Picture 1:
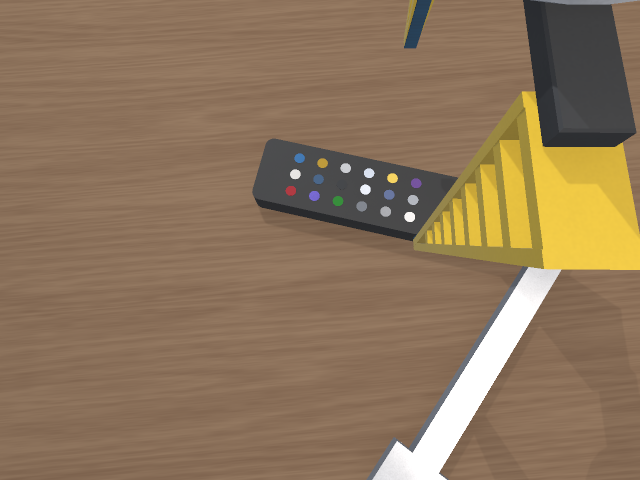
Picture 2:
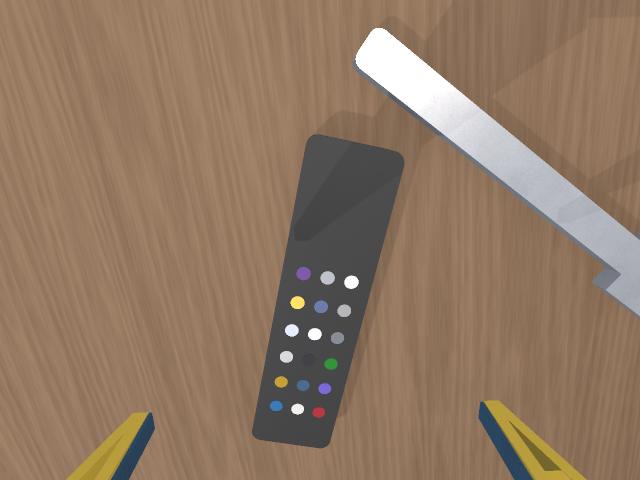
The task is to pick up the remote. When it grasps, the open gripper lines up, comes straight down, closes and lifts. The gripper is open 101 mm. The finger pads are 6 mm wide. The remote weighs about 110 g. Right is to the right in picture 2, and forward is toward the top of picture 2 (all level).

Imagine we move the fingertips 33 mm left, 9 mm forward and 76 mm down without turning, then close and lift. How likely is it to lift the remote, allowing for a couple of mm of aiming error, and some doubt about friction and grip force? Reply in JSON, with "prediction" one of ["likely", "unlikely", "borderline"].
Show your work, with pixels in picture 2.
Open fingertips: [147, 289] and [349, 283]
Their height above the table: 15 mm
Way in: a finger hits the remote at [350, 291].
Answer: {"prediction": "unlikely"}

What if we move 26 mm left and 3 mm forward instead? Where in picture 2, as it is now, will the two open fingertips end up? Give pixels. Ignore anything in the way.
[64, 415] and [395, 404]
